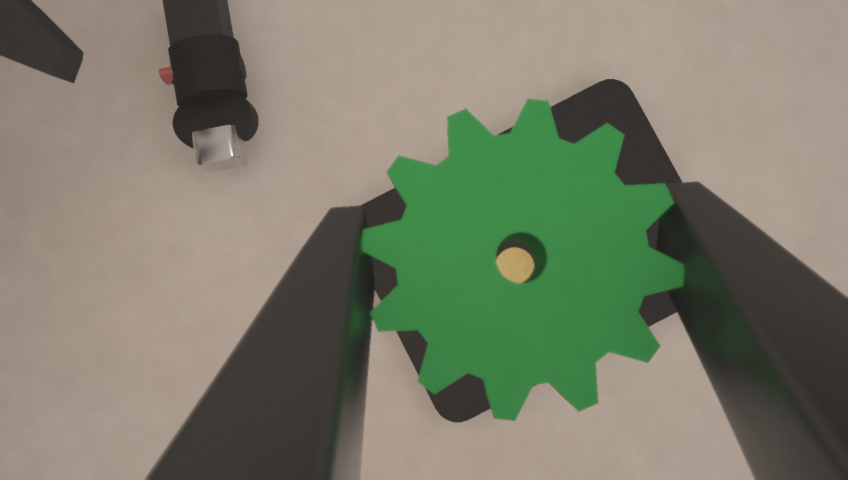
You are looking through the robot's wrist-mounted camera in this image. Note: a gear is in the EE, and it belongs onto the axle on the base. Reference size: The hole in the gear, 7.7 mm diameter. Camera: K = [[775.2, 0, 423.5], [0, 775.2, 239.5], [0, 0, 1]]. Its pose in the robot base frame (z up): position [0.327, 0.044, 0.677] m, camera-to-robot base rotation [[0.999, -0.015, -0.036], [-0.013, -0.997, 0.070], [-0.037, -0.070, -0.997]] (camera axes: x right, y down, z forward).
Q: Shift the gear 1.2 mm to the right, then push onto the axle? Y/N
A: Yes. It's already straight, so go ahead.
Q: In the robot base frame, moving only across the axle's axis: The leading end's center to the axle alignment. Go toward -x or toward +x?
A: +x
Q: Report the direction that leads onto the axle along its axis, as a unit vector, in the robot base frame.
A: [0.00, 0.00, -1.00]
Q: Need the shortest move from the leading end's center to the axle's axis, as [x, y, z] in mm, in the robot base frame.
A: [1.2, -0.4, 0.0]
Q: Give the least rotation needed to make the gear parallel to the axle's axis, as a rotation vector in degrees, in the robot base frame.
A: [0, 0, 0]
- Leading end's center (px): (512, 262)
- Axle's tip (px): (514, 266)
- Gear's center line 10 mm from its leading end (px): (516, 260)
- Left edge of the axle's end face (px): (495, 266)
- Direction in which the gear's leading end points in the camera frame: [0.04, 0.07, 1.00]
